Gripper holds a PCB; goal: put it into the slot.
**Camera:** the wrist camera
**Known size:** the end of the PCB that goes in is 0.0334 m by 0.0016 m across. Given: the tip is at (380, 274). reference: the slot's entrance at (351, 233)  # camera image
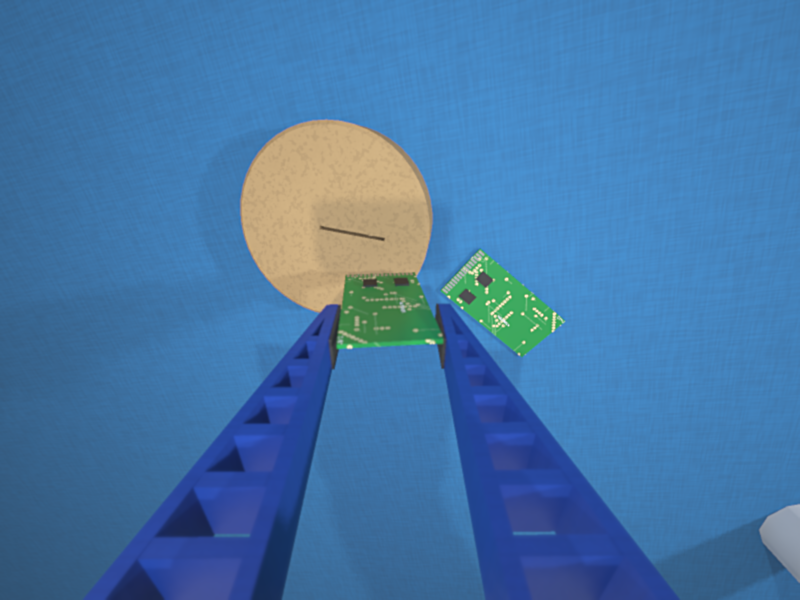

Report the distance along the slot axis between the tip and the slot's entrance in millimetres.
11.8 mm
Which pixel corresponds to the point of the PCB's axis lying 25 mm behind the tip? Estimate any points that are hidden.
(383, 294)
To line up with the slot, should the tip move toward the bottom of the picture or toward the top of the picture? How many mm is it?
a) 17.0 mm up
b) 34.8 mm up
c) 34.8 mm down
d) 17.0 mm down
a
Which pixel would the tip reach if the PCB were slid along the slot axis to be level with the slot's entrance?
(384, 267)
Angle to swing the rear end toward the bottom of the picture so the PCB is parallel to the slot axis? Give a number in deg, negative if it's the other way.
0
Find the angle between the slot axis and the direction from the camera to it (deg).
20
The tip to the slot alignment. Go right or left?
left
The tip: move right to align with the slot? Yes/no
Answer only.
no
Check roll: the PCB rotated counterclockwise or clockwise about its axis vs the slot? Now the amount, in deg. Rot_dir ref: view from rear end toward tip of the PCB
9 degrees counterclockwise
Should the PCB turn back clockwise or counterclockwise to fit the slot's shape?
clockwise
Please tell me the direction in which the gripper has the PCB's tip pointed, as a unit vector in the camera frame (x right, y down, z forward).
[-0.09, -0.39, 0.91]
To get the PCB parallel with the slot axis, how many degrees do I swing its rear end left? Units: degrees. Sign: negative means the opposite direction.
+14
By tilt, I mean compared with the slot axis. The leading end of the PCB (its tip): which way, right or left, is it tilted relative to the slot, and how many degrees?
Left, 14°
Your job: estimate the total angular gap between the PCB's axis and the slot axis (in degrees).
14
